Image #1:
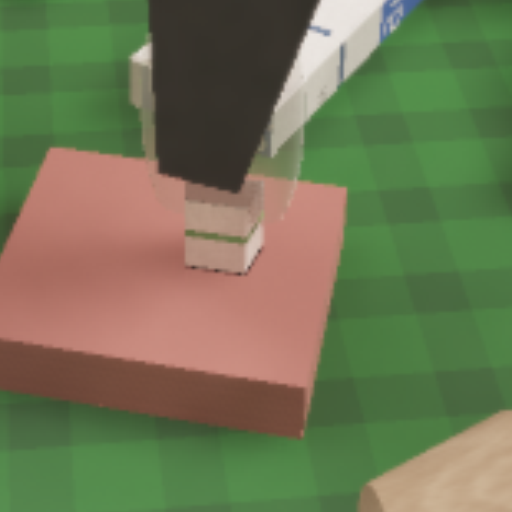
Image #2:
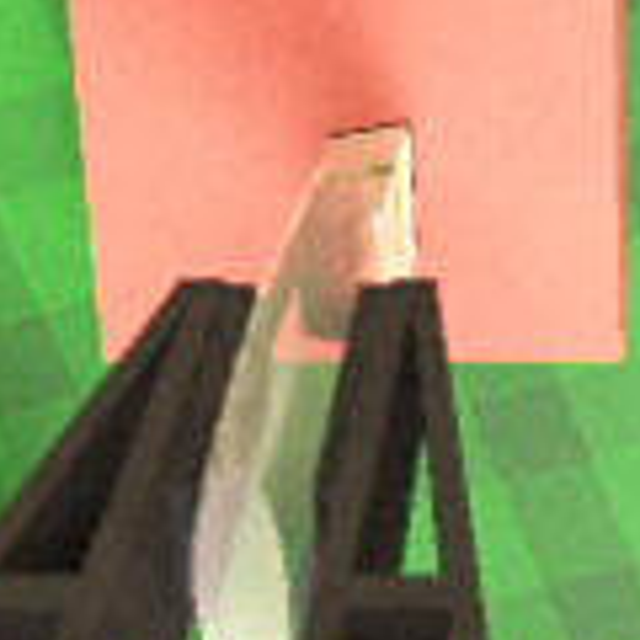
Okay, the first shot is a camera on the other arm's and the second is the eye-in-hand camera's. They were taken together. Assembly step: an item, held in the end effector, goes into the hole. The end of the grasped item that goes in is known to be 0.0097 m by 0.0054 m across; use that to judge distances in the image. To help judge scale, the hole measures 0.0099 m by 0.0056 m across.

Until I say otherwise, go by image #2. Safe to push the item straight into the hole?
Yes. It's lined up and straight, so guide it straight in.
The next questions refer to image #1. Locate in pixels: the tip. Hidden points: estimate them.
(219, 255)
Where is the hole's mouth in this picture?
(219, 256)
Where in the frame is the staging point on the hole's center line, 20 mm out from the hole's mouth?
(222, 127)
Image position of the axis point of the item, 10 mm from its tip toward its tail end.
(220, 193)
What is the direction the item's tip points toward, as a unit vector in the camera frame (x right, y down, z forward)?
[0.00, 0.79, 0.61]
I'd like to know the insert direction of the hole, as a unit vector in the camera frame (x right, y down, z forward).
[-0.01, 0.79, 0.61]
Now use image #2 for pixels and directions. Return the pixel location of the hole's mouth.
(373, 185)
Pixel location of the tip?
(372, 186)
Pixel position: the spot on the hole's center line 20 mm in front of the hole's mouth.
(308, 389)
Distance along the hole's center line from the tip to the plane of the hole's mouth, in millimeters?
0 mm
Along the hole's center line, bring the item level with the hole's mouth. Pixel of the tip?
(373, 184)
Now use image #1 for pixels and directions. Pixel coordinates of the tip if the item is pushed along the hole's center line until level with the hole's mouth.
(219, 256)
